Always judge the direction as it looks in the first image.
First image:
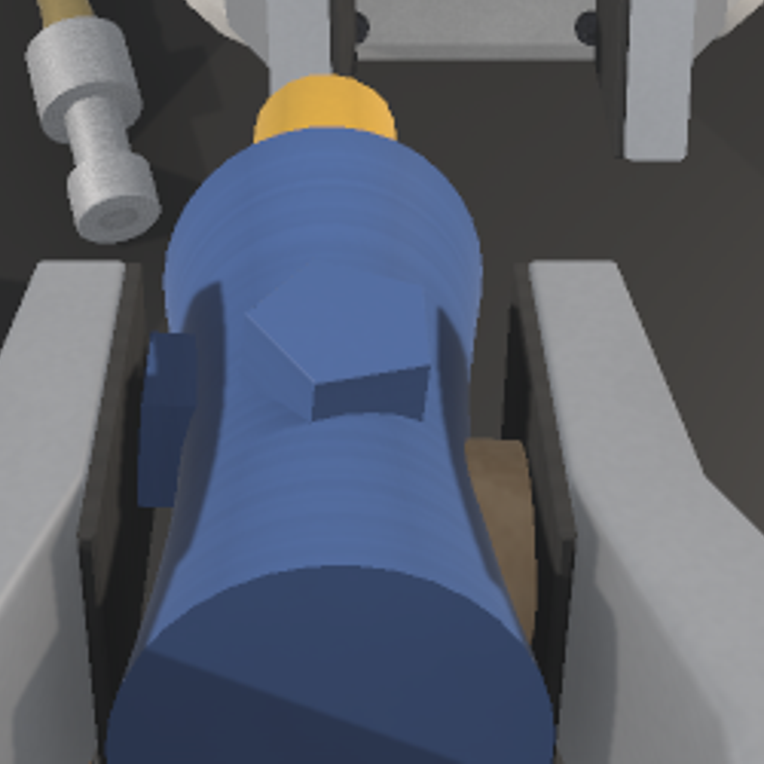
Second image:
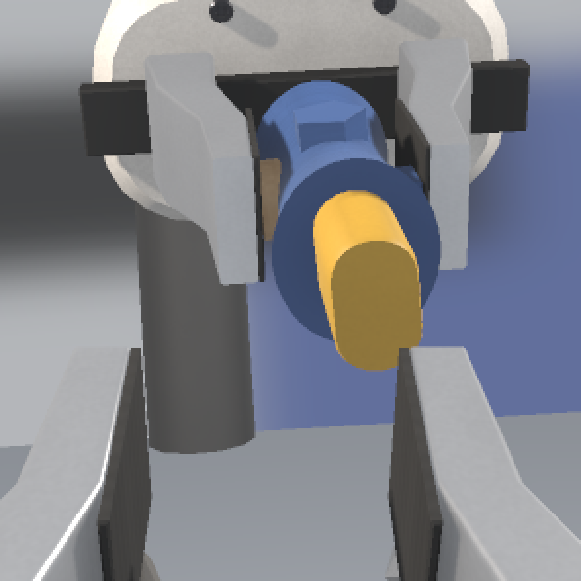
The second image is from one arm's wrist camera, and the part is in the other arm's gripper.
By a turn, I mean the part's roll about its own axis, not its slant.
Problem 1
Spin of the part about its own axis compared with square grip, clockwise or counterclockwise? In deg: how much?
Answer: clockwise, 4.6°
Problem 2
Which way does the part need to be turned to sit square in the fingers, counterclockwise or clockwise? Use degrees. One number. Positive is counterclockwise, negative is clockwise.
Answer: +4.6
